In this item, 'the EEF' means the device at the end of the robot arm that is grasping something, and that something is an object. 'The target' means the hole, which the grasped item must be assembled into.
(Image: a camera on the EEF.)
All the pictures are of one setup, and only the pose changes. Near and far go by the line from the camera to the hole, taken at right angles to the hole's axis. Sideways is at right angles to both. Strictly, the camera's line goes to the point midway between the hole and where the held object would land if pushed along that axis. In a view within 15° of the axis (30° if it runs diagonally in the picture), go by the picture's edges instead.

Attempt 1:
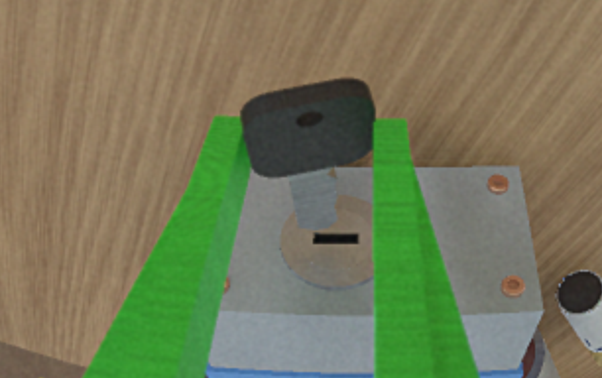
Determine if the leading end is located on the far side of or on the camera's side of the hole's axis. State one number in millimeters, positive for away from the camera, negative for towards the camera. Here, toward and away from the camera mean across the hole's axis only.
-0.9
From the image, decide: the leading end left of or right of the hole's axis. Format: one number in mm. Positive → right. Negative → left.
-2.8
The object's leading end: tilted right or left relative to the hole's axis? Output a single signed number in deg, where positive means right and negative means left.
1
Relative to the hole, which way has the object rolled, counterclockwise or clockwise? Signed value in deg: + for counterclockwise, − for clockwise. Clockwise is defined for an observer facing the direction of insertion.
15
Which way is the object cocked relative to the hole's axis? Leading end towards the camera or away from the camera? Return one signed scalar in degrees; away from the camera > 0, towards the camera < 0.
11

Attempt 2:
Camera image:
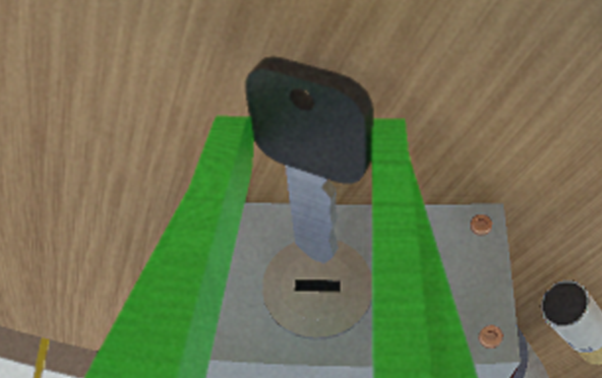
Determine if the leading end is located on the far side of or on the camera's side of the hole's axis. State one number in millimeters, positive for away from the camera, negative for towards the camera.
-0.2
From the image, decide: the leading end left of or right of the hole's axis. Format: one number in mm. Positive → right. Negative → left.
1.4
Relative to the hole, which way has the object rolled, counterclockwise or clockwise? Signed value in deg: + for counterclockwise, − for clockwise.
-23
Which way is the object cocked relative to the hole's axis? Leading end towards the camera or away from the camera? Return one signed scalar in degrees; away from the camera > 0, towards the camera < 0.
-11

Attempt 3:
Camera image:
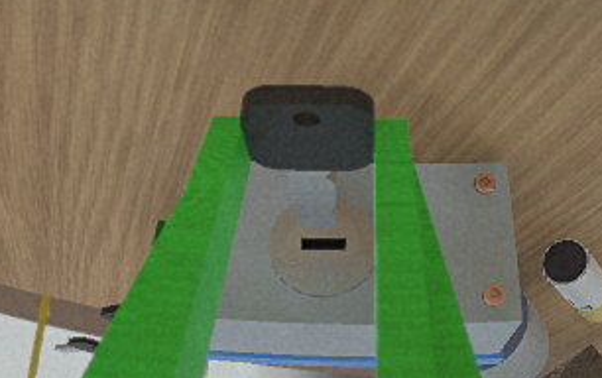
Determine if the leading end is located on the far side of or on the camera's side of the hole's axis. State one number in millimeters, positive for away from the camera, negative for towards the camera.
0.0
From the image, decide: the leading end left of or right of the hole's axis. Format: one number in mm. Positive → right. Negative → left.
0.0
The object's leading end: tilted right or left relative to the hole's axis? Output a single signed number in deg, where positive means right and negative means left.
0
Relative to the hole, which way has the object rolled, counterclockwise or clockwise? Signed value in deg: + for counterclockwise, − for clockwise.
0
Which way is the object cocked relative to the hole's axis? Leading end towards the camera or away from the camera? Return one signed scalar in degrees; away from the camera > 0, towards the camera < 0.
0

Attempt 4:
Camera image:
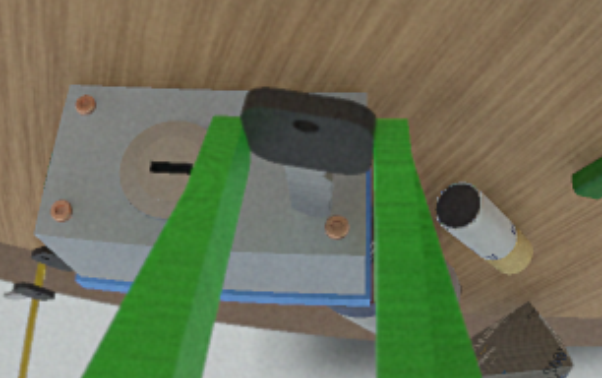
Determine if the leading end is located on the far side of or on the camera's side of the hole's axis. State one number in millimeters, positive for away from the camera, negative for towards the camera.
-20.0
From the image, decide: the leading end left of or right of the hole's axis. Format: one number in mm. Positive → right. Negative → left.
24.1
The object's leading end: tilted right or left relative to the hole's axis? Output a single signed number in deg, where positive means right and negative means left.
-1
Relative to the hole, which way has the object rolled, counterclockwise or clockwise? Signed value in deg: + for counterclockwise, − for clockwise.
-8
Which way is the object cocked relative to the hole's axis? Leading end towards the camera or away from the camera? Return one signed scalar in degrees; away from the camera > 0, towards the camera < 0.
3

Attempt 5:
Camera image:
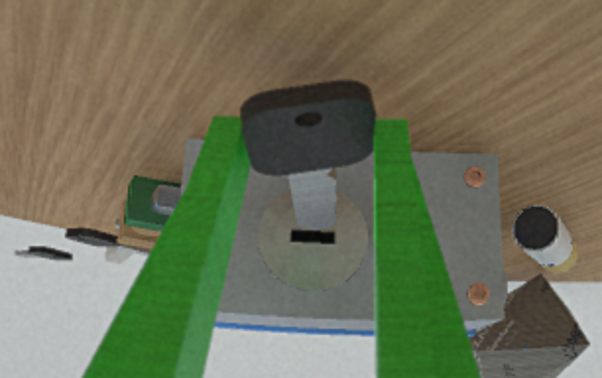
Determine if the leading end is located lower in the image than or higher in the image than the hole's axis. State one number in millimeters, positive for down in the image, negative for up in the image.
-0.8
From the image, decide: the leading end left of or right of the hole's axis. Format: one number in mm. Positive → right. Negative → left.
1.2
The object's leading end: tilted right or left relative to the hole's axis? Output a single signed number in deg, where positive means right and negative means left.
5
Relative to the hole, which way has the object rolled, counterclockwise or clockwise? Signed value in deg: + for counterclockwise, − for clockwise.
11
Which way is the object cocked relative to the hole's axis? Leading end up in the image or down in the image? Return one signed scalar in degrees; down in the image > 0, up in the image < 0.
11

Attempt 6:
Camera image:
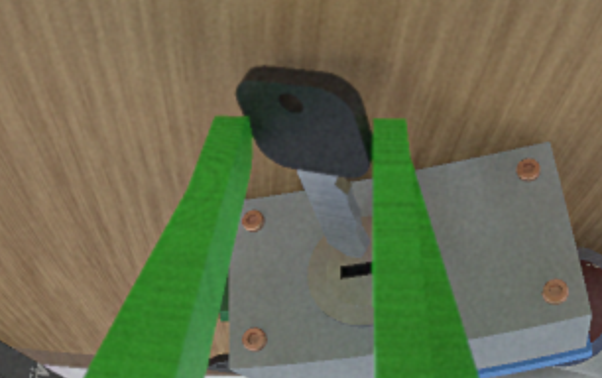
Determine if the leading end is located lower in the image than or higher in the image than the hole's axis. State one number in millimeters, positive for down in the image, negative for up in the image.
-1.6
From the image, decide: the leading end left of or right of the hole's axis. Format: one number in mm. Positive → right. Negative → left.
-0.1
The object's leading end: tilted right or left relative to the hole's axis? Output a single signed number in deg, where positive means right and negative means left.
-1
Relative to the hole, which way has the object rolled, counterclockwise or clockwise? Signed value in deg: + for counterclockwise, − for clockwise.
-22
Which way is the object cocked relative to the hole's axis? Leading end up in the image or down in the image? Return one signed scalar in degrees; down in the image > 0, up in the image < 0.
14

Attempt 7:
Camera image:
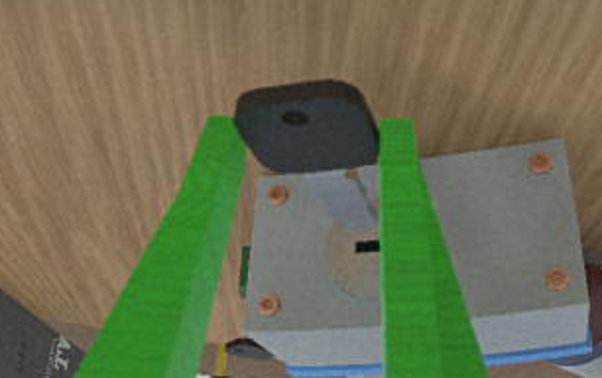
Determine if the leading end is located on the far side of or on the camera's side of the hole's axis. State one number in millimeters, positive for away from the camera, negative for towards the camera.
0.0
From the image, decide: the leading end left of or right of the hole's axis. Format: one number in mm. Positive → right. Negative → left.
0.1
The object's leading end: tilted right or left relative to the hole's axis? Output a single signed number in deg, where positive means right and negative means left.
0
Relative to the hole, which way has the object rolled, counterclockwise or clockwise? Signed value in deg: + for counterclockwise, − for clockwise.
0
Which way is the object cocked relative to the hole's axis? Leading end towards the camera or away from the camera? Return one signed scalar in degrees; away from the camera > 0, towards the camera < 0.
0

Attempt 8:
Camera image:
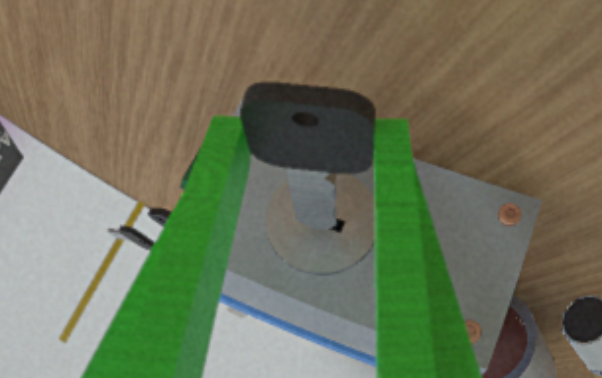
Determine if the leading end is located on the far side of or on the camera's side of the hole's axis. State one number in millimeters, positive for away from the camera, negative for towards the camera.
-2.1
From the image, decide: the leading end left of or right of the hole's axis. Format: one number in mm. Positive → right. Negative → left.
-0.4
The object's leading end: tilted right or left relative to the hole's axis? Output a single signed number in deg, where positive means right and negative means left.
-2
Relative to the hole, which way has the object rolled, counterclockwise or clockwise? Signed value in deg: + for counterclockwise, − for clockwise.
16
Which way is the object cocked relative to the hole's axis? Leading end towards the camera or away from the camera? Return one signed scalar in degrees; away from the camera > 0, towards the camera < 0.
-3
